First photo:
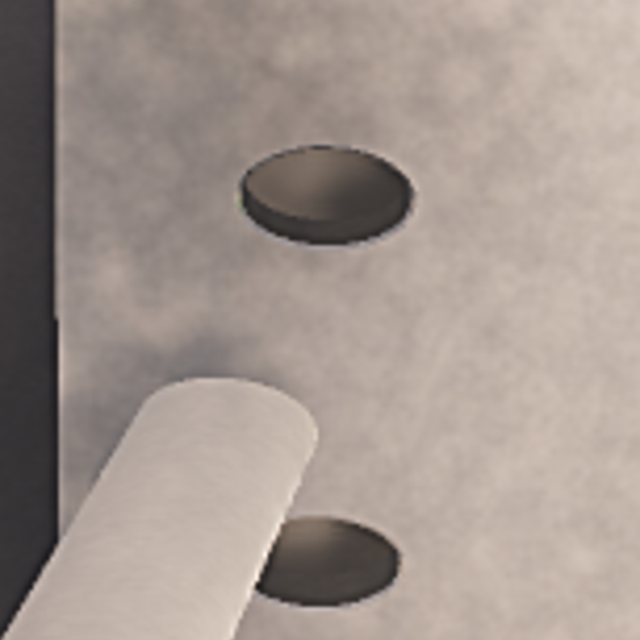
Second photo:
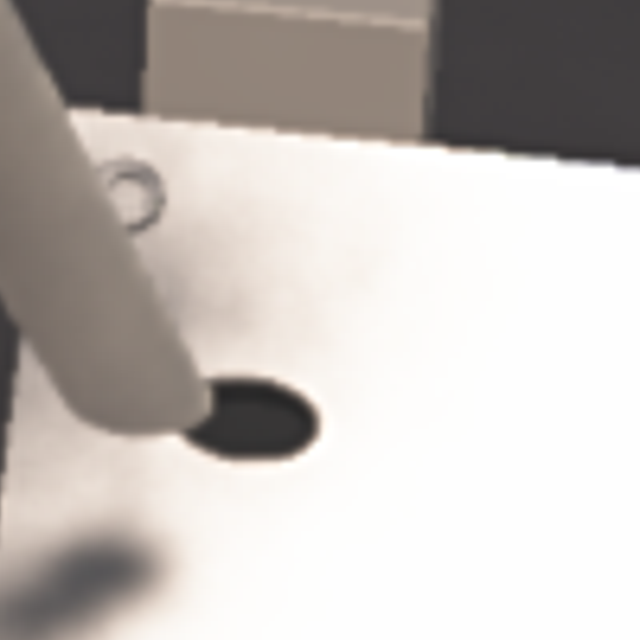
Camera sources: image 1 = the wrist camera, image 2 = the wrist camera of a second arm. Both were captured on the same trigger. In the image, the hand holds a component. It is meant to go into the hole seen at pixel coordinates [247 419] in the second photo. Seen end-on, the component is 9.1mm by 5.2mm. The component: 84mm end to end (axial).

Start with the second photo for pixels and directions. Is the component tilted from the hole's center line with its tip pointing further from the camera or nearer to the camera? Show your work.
Tip at (138,398)
30 mm back along its center line: (32,208)
If it were straight, that would be at (100,230)
The difference has a component of 34.5 px further from the camera
At about 17.76 px/mm, that's 34.5 / 17.76 = 1.9 mm
Its back end leans asin(1.9 / 30) = 4° that way, so its tip points nearer to the camera
Answer: Nearer
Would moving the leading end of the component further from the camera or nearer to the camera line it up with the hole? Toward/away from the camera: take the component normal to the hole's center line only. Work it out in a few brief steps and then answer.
The second photo: tip at (138,398), hole at (247,419)
The first photo: tip at (228,425), hole at (326,199)
Let g be the gap along the axis, d the offset away from the second photo's camera, and s the offset to the right in the second photo
s ≈ -6.2 mm
In the second photo it looks 2.1 mm out along the axis: 0.3 g + 0.95 d + 0.03 s = 2.1
In the first photo it looks 11.3 mm out along the axis: 0.27 g - 0.93 d - 0.26 s = 11.3
Solving: g = 21.2 mm, d = -4.3 mm
Answer: Further
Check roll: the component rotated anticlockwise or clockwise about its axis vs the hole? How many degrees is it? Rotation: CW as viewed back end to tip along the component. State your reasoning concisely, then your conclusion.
Across its tip, its midline runs from (71,392) to (205,405)
Matched to the hole, that would run from (71,394) to (205,403)
So it's rolled about 2° clockwise
Answer: 2° clockwise
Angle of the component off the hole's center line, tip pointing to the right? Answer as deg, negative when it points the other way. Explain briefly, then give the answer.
Tip at (138,398)
30 mm back along its center line: (32,208)
If it were straight, that would be at (100,230)
The difference has a component of 63.1 px to the left
At about 18.83 px/mm, that's 63.1 / 18.83 = 3.4 mm
Its back end leans asin(3.4 / 30) = 7° that way, so its tip points to the right
Answer: 7
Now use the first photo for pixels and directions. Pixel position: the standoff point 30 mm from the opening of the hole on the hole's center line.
(326,367)
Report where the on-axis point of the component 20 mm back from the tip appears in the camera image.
(162,553)
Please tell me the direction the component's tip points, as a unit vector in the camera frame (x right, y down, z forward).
[0.11, -0.33, 0.94]
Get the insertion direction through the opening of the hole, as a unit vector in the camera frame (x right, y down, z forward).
[-0.02, -0.37, 0.93]
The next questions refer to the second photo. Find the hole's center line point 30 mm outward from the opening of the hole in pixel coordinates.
(222,265)
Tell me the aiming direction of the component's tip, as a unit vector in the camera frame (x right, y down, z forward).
[0.03, 0.24, 0.97]
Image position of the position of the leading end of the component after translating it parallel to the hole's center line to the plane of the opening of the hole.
(161,500)
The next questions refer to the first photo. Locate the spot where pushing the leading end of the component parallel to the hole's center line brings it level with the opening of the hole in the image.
(237,301)
